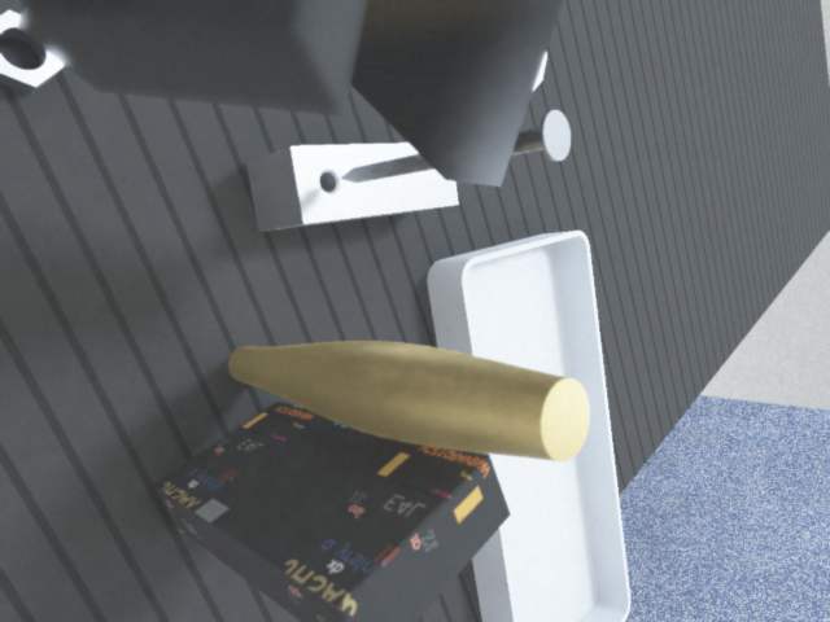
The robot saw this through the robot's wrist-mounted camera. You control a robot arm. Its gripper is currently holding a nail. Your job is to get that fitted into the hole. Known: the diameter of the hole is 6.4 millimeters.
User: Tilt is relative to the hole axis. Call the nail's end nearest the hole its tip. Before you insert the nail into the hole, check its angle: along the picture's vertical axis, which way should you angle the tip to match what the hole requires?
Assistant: Down

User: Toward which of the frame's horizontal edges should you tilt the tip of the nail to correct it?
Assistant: Toward the bottom edge

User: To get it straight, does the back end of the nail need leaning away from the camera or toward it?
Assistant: Toward the camera
